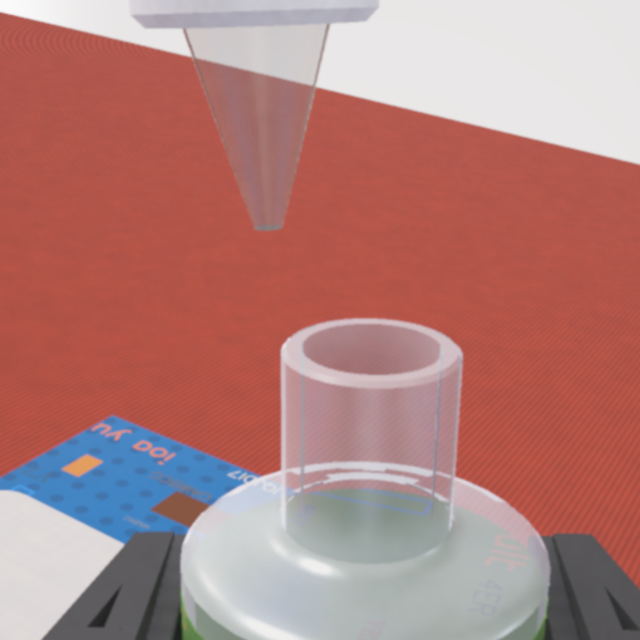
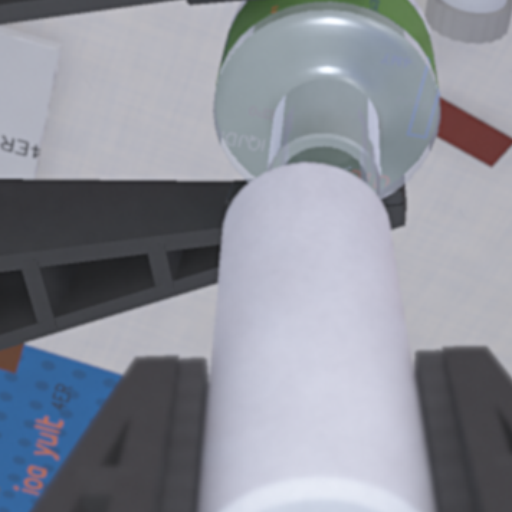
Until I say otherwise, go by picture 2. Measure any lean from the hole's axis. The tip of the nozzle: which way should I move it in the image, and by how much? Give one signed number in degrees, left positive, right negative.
-3°
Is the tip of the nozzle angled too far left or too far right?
Too far left
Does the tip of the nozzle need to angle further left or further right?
Further right
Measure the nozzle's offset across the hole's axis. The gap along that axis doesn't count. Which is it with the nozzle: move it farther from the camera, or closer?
Move it farther from the camera, 8.2 mm.
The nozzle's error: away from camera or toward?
Toward the camera.
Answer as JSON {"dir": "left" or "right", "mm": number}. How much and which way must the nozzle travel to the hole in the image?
{"dir": "right", "mm": 2.5}
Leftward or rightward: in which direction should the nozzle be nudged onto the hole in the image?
Rightward
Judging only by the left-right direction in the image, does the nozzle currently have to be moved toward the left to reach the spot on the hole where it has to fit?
No
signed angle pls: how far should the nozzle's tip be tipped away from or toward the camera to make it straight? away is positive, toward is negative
-4°
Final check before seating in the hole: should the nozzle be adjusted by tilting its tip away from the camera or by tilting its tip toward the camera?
It should be adjusted by tilting its tip 4° toward the camera.
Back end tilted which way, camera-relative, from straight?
Toward the camera.
